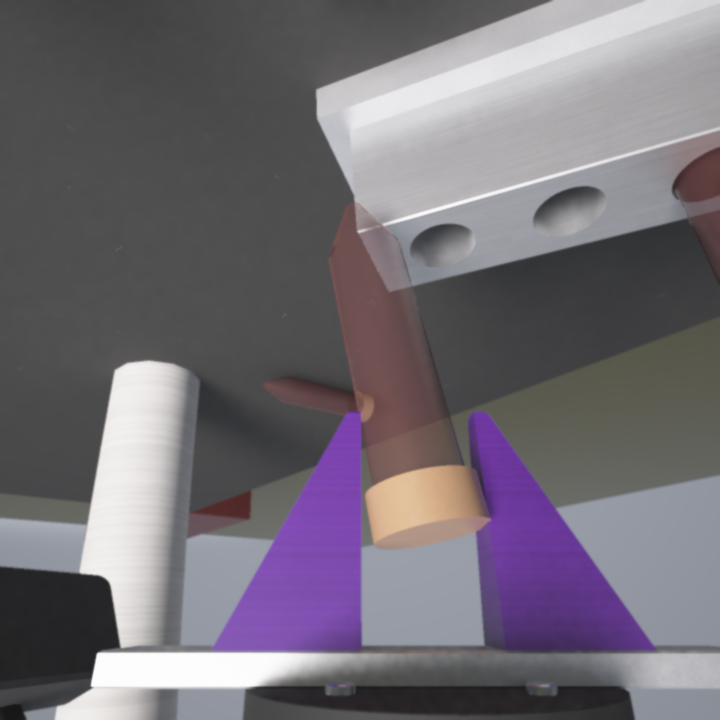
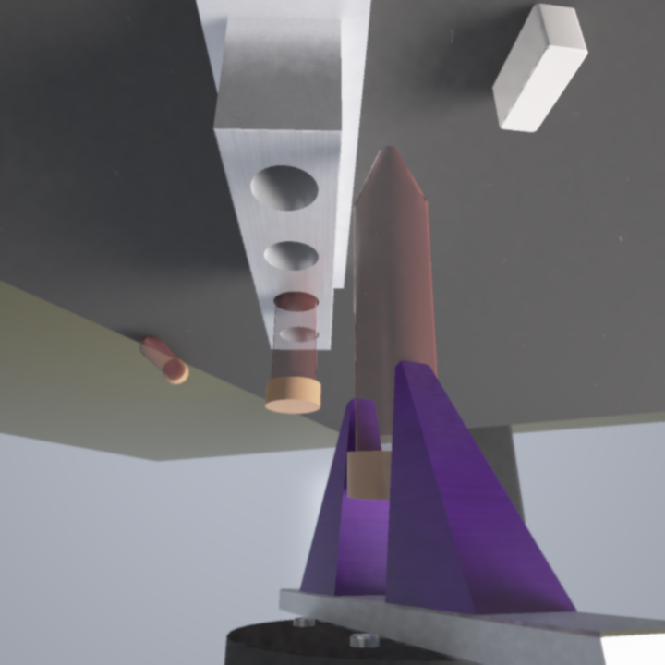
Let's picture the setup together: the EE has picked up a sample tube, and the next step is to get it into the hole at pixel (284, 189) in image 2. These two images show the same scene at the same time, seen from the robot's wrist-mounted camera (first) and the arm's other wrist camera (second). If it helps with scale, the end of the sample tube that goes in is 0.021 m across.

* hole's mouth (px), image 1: [442, 246]
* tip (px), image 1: [354, 209]
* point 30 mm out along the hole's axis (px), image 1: [454, 319]
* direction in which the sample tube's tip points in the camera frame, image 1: [-0.17, -0.86, 0.49]
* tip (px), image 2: [388, 151]
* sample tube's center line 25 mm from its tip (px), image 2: [390, 227]
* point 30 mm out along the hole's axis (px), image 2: [281, 265]
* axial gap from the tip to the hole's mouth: 3.5 mm
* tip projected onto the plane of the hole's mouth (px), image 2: [387, 142]
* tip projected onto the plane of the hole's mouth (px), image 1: [353, 200]
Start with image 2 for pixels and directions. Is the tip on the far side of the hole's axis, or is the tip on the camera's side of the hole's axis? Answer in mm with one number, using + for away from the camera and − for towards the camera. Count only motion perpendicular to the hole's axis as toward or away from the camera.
-20.7
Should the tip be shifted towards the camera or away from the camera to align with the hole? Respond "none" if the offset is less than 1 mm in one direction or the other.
away
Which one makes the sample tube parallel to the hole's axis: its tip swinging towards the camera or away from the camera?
away
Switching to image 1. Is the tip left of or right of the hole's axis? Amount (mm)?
26.9 mm left
